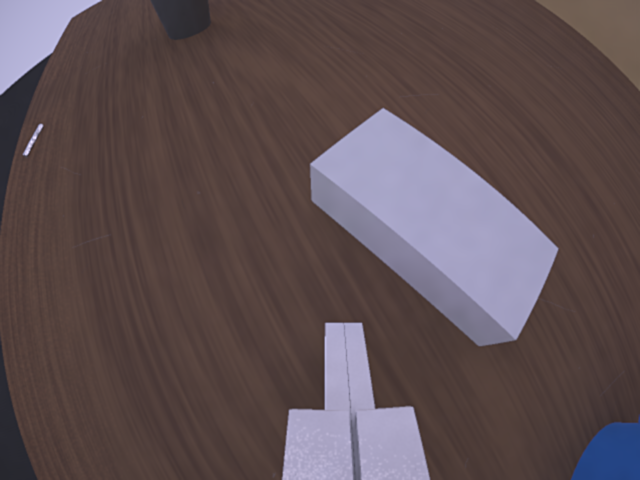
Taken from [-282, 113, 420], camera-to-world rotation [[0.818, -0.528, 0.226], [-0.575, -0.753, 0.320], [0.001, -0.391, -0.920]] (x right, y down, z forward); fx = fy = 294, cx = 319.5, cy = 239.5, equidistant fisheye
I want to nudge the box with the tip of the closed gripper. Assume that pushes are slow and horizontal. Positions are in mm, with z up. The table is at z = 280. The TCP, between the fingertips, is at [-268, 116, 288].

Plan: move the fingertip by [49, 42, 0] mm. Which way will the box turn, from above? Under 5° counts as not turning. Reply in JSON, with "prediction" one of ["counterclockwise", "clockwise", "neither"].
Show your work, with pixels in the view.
The push goes from [342, 334] to [371, 210].
In the view, it goes mostly up.
The center of mass is at [436, 222]. Projected to the push's height, it's at [431, 229].
The push's line passes left of the center of mass.
Pushing up, left of the center of mass, turns it clockwise.
Answer: {"prediction": "clockwise"}
